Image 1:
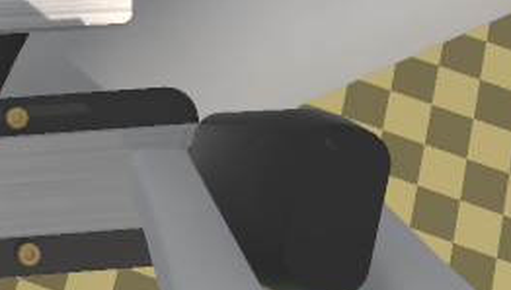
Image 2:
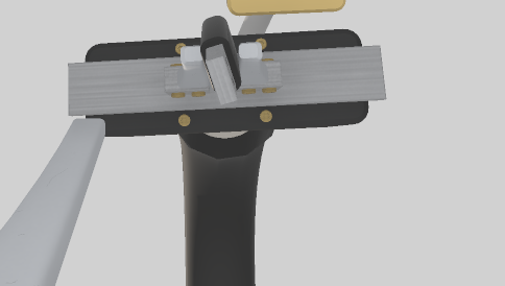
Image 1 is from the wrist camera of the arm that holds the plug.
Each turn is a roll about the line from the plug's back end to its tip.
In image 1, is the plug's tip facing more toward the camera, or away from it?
away

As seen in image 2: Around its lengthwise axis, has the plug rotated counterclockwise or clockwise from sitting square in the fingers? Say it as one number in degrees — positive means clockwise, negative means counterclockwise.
-14

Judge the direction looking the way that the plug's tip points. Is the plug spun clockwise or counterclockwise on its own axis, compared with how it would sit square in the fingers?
clockwise

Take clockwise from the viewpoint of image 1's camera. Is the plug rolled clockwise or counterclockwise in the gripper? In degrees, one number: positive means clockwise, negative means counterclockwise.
14
